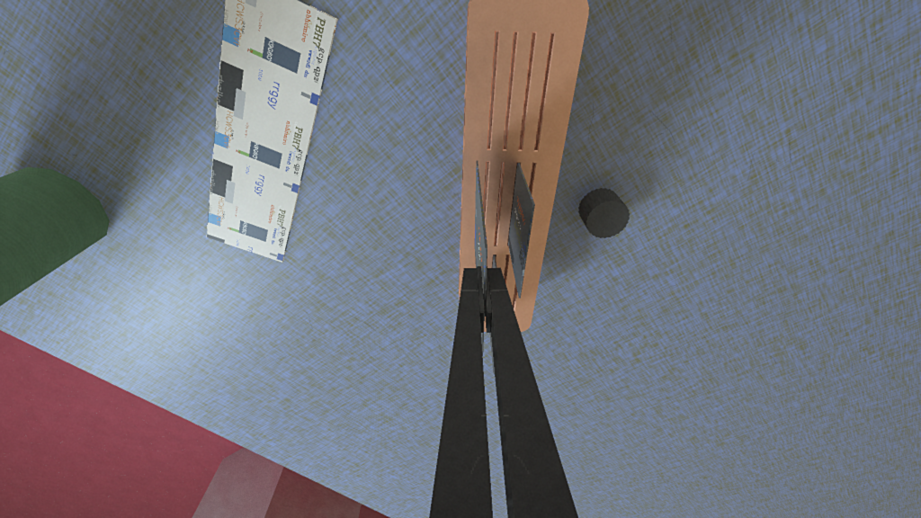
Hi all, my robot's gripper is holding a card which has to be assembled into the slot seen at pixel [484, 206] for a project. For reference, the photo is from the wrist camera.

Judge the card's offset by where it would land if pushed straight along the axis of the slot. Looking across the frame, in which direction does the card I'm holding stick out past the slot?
To the left.
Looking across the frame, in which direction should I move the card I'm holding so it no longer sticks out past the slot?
To the right.
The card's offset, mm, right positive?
-5.1 mm
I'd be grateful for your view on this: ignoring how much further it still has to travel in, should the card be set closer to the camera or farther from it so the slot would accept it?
farther
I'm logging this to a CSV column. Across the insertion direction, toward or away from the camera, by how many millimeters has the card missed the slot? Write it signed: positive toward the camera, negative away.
4.8
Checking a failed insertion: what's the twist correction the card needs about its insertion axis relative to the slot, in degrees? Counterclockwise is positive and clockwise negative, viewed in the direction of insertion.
-2°
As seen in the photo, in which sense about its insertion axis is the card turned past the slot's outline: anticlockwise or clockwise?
anticlockwise
